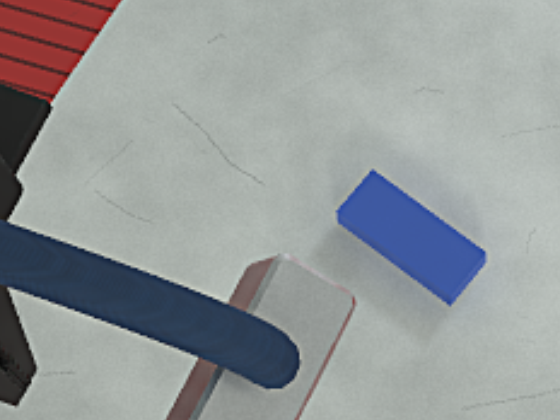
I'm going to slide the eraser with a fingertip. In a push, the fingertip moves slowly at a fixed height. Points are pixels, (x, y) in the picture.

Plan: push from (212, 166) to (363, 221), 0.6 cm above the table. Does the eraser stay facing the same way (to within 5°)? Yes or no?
Yes

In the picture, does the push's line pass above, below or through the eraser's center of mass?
Through it

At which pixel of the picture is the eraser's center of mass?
(411, 237)

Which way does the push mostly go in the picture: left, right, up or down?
right
